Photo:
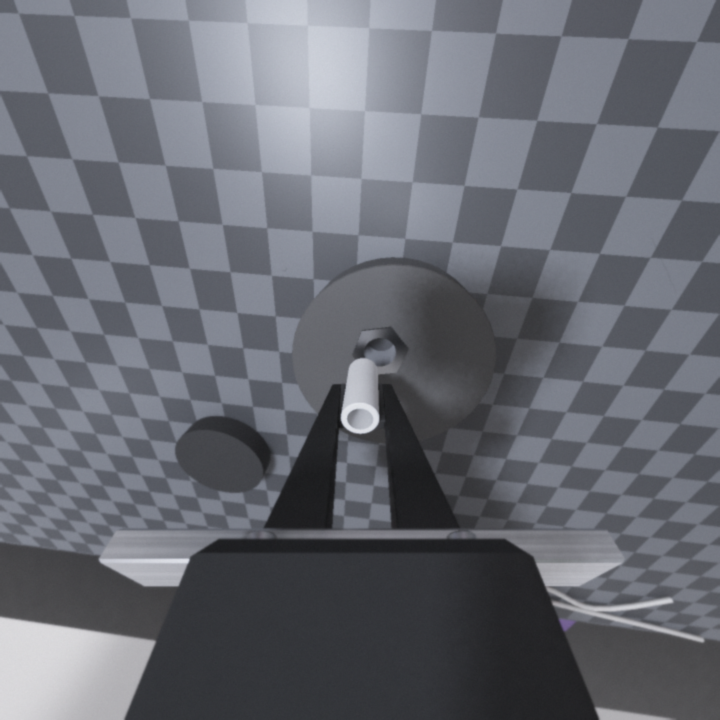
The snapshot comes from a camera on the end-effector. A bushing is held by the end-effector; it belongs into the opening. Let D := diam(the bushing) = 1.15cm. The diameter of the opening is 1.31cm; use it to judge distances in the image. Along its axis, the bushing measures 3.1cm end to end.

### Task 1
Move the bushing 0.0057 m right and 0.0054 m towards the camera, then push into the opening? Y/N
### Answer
No. Tilt the bushing's tail end 3° left and 2° away from the camera, pivoting on its tip. Then make that move, and slide it straight in.
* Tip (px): x=363, y=371
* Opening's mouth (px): x=379, y=352
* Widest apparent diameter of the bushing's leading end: 29 px
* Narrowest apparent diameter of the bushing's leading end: 25 px
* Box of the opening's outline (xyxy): [364, 338, 395, 366]
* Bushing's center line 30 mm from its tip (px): x=360, y=418
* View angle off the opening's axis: 26°
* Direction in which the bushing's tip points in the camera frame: [0.04, -0.47, 0.88]
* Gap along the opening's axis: 0.0077 m
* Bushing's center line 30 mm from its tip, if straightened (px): x=354, y=420
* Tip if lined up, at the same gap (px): x=379, y=361
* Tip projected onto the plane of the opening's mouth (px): x=364, y=362
